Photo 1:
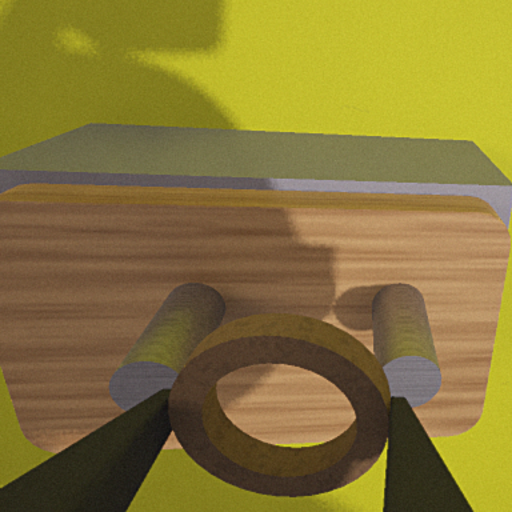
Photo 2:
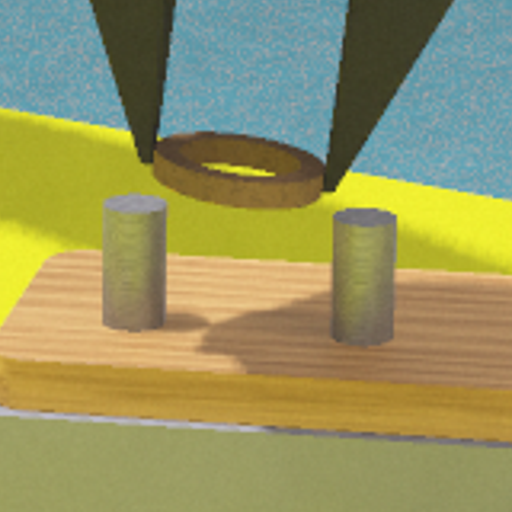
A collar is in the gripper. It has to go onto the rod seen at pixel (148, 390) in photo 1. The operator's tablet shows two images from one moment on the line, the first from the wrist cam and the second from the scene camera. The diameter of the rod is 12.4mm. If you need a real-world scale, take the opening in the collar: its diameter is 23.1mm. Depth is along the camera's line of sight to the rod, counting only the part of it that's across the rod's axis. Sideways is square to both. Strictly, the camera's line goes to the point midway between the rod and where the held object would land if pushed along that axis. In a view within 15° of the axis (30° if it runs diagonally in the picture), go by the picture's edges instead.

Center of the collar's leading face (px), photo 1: (289, 396)
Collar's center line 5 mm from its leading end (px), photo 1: (280, 422)
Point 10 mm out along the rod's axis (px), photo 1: (119, 441)
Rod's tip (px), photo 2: (365, 216)
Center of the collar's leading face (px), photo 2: (237, 183)
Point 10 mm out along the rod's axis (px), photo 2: (366, 166)
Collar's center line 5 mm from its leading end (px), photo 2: (240, 158)
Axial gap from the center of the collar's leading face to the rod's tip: 6.6 mm
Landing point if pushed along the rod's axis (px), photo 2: (236, 216)
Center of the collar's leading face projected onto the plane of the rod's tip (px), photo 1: (294, 366)

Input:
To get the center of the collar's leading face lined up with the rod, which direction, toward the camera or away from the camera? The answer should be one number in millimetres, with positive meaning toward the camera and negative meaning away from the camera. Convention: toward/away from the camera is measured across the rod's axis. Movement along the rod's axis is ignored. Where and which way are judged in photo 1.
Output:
-12.4

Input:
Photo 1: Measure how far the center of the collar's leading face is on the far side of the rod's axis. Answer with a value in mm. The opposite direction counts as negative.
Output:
-12.4

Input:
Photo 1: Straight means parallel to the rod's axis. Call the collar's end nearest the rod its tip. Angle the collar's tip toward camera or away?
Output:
away

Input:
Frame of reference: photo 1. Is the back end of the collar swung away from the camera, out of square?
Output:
Yes
